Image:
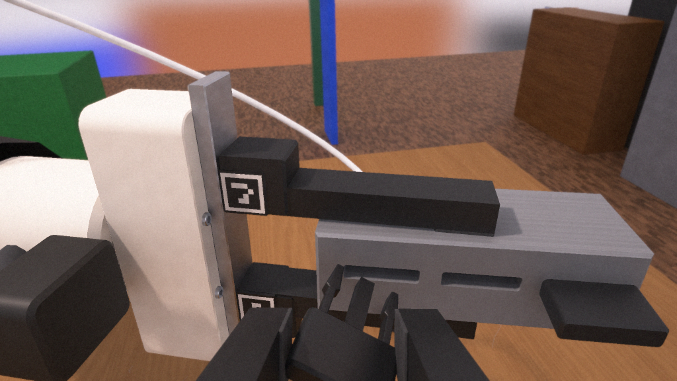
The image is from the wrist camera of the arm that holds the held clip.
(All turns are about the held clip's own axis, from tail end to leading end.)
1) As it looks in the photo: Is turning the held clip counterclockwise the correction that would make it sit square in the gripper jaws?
Yes
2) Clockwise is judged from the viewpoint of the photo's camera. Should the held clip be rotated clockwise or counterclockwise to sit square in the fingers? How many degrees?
Counterclockwise, 23°
